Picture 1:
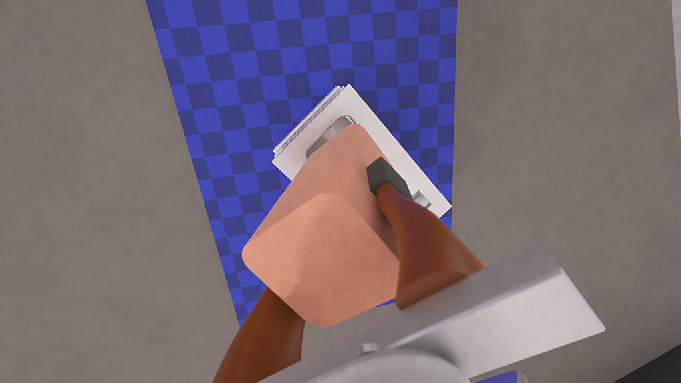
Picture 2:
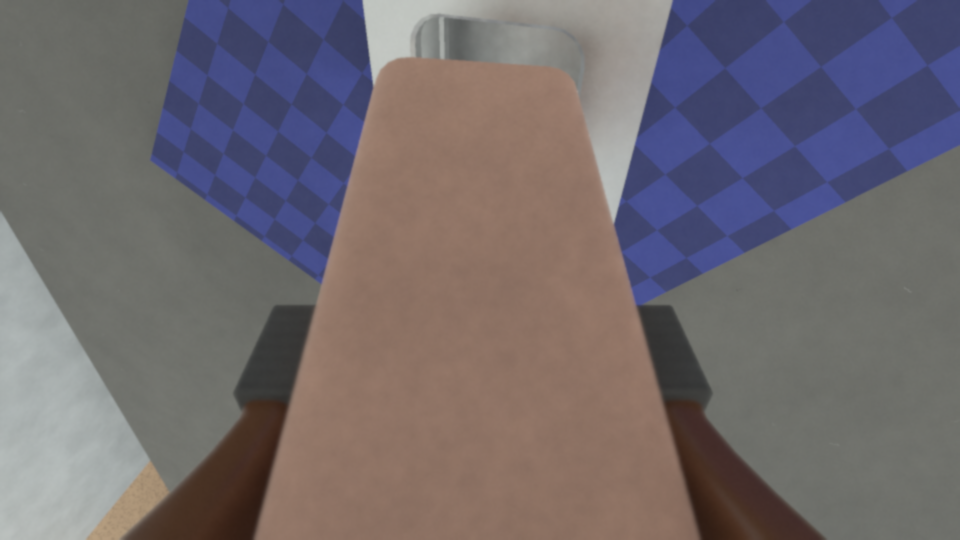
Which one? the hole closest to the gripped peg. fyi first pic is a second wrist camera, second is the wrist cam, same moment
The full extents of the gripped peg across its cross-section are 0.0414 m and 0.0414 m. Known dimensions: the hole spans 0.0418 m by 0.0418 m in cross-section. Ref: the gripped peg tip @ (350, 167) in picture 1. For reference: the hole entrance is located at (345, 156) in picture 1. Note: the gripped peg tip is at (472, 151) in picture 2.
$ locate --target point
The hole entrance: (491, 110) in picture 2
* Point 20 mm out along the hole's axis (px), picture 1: (350, 162)
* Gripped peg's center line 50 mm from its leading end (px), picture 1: (340, 207)
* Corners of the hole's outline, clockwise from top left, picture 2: (411, 14), (585, 35), (560, 191), (421, 166)
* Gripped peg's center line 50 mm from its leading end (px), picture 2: (472, 338)
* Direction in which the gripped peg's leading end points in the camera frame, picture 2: [0.00, -0.75, 0.66]
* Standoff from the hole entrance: 23 mm
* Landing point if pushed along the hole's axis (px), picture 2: (499, 107)
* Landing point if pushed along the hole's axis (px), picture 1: (343, 160)

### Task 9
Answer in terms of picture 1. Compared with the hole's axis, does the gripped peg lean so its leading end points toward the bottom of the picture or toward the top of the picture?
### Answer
Up

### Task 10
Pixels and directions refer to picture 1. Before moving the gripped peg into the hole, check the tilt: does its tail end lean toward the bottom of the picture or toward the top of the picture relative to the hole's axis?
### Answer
Down

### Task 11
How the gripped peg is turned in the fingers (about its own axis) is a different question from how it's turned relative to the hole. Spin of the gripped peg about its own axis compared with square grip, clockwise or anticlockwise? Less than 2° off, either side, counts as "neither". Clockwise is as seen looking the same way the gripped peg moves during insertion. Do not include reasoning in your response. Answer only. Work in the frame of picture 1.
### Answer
Clockwise

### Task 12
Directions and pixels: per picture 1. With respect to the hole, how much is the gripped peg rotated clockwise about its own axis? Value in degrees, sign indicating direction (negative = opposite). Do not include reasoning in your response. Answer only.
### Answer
+4.0

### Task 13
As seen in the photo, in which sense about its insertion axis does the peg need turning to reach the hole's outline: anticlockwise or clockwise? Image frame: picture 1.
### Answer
anticlockwise

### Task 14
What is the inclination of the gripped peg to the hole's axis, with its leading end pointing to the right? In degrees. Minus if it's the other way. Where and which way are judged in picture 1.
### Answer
+16.3

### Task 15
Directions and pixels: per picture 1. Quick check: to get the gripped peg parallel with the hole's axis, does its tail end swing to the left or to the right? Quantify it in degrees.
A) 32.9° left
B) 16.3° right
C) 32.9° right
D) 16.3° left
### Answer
B

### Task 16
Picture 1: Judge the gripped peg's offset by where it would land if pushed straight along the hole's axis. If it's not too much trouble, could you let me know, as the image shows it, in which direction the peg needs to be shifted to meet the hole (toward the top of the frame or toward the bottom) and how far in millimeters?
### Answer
Toward the top of the frame, 2 mm

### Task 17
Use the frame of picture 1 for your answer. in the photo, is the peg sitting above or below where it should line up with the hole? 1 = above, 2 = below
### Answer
2

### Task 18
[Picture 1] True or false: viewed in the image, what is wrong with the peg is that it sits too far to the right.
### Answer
False

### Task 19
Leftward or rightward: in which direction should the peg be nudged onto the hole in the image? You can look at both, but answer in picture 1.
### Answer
Rightward
